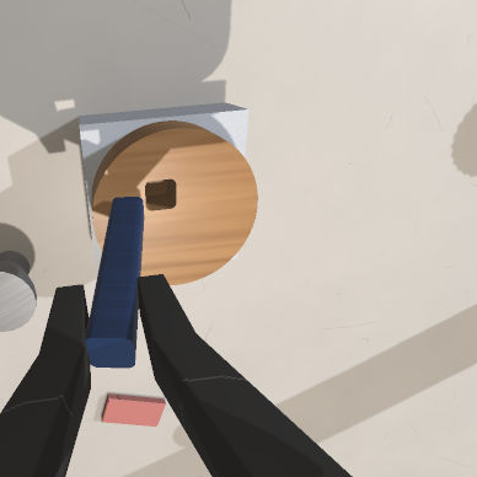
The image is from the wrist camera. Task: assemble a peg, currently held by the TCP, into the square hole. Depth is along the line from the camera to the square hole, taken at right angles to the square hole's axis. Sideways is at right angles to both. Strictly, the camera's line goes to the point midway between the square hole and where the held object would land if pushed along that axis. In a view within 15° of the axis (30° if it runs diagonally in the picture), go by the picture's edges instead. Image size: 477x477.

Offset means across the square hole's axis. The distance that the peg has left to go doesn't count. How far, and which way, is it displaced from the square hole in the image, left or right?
12.3 mm left

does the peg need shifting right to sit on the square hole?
yes

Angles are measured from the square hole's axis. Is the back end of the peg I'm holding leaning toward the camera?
No.

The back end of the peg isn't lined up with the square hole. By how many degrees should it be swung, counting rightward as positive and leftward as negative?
+14°

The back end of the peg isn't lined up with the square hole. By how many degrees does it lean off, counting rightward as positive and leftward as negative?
-14°
